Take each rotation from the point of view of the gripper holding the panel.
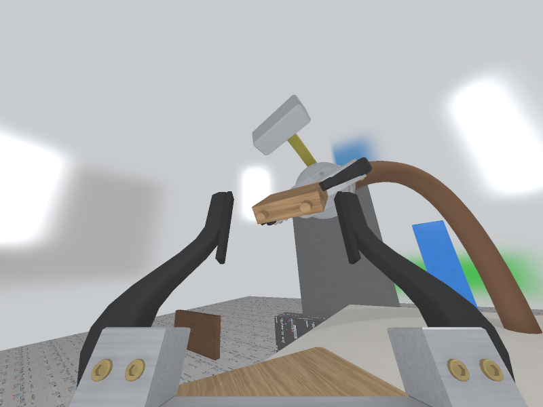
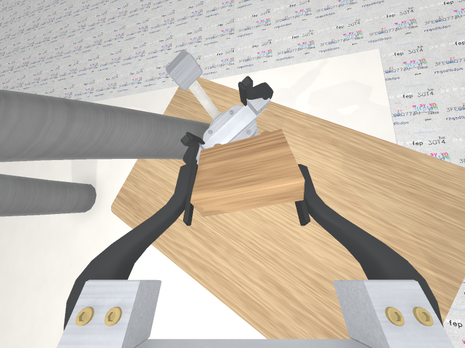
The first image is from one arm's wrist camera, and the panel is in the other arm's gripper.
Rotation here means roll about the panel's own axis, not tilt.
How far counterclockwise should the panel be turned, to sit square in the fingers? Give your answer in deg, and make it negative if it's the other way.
-17
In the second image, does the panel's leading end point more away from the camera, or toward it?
away
